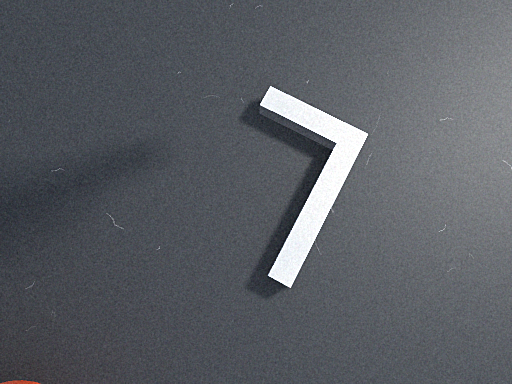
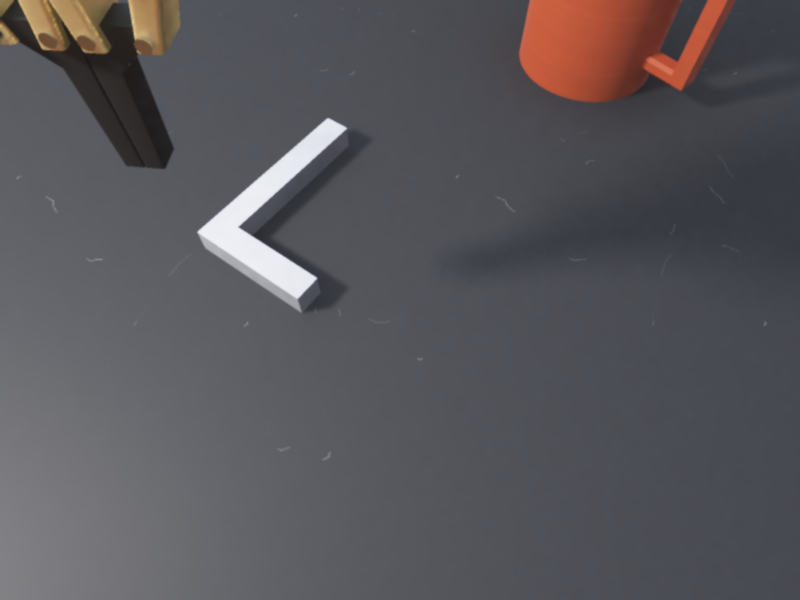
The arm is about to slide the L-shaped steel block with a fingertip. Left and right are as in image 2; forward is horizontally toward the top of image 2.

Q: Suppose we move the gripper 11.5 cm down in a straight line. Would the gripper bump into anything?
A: Yes.
